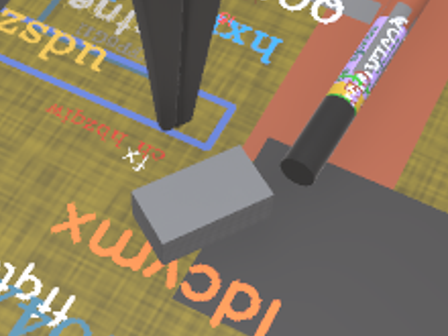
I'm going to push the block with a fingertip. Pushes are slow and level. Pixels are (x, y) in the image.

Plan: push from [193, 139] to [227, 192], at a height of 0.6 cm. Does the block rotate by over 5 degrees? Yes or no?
Yes
